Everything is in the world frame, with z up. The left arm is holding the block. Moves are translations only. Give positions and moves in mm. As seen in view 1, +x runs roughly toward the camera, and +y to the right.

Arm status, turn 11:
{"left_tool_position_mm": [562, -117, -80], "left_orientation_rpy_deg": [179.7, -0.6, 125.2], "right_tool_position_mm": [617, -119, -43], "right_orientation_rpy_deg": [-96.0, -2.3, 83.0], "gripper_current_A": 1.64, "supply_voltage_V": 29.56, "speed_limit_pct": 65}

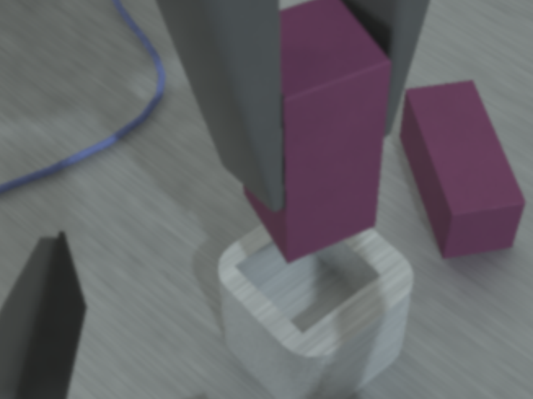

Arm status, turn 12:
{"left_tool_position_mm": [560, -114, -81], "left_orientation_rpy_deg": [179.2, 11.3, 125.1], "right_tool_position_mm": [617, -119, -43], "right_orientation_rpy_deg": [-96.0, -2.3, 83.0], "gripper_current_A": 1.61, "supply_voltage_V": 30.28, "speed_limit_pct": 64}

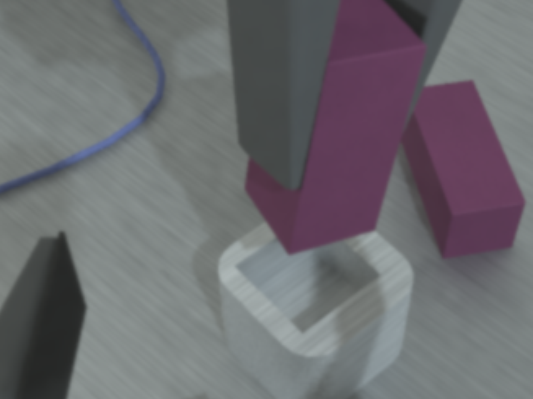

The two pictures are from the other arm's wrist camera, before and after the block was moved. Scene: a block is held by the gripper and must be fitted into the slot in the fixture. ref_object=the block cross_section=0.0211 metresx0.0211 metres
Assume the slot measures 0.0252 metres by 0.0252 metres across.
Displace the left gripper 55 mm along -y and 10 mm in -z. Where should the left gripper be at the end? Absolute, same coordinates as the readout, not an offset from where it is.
[560, -169, -91]
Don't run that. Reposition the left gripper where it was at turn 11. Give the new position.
[562, -117, -80]
